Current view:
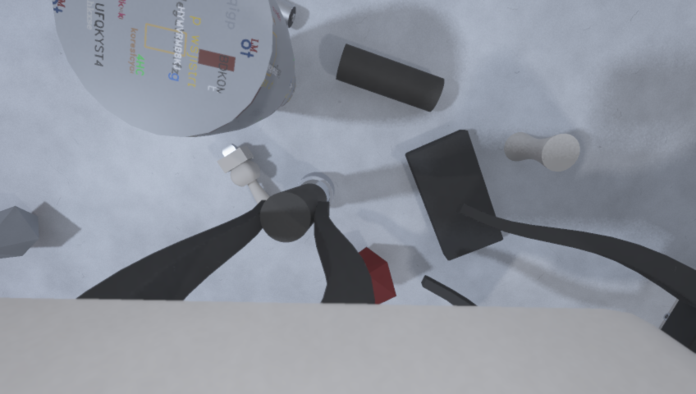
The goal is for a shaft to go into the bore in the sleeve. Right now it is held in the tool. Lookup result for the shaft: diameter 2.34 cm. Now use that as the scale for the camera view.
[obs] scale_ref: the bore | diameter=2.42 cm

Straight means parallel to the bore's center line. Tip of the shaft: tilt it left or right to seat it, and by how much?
Left by 2°

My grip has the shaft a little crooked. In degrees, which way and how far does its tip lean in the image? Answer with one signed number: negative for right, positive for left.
-2°

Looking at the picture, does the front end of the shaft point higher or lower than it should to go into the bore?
lower

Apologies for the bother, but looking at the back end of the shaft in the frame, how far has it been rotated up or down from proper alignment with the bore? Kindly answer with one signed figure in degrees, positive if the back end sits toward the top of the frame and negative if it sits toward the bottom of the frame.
+8°
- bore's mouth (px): [313, 195]
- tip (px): [310, 200]
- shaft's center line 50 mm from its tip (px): [294, 211]
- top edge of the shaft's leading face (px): [309, 183]
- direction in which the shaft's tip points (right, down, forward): [0.04, -0.12, 0.99]

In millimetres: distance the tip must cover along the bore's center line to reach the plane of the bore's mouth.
Can't tell exactly from nearly end-on: roughly 11 to 35 mm. A side view would help.
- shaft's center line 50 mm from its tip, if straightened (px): [298, 223]
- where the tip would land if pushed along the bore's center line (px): [312, 195]
